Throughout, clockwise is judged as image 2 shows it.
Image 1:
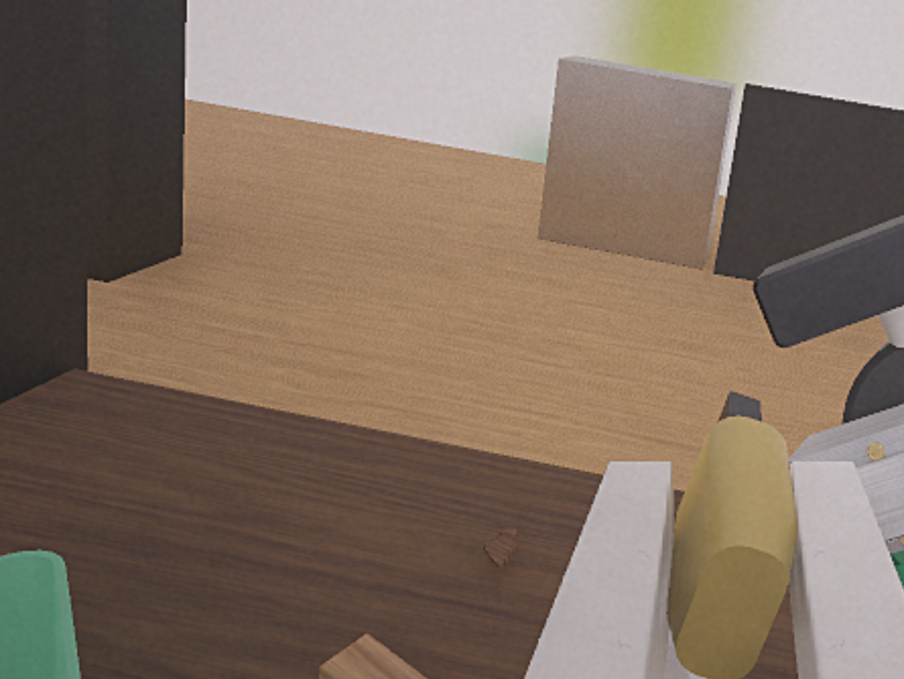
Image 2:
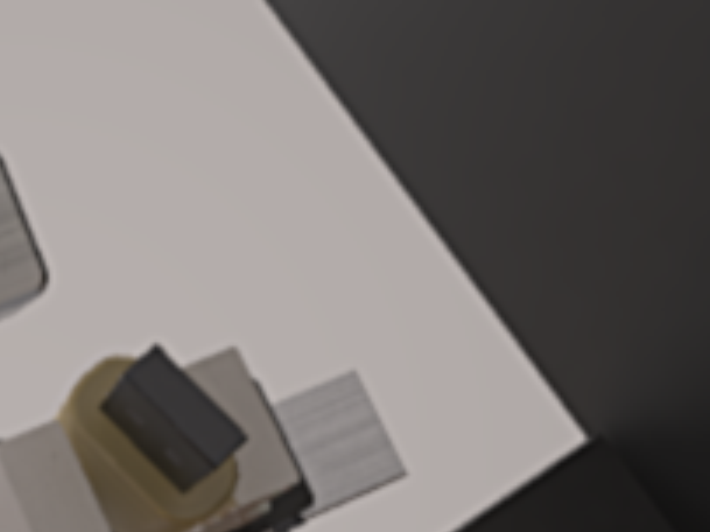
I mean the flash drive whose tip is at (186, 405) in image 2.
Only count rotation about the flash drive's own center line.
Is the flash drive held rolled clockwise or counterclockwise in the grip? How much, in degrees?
20° counterclockwise
